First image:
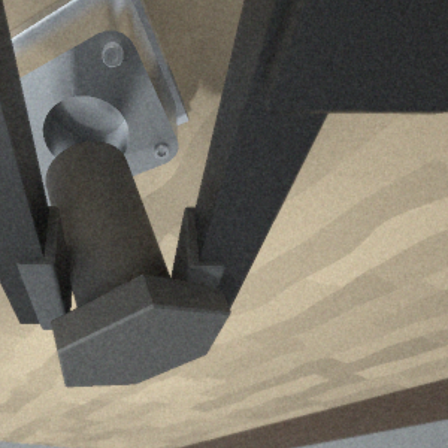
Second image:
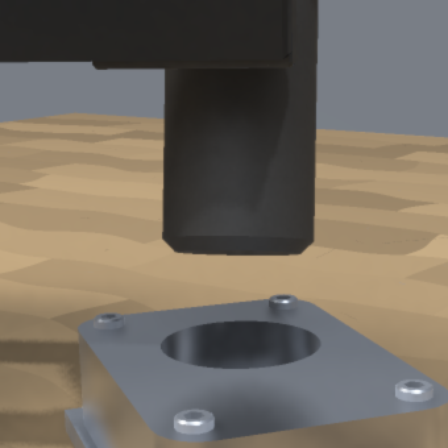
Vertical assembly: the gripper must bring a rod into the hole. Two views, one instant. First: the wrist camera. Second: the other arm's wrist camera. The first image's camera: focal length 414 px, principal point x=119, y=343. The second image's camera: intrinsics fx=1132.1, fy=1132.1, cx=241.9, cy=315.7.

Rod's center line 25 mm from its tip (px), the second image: x=240, y=92
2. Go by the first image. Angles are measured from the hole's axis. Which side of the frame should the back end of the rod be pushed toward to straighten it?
Left
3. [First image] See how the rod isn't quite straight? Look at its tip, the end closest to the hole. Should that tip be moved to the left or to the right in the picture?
Right
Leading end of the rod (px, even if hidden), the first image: x=86, y=173
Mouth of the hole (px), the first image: x=86, y=137
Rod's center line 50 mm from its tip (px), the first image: x=134, y=327
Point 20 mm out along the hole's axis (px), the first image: x=83, y=188
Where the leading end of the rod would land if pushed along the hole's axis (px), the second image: x=239, y=342
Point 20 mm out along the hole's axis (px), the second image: x=238, y=219
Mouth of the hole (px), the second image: x=240, y=343
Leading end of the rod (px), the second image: x=237, y=253
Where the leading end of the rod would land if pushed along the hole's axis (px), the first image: x=88, y=136
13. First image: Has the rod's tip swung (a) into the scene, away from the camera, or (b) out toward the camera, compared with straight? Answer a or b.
a
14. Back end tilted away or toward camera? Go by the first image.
toward
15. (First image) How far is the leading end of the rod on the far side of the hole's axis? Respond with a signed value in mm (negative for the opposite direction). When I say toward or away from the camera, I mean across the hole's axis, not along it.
-0.3
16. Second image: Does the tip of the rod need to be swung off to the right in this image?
Yes.
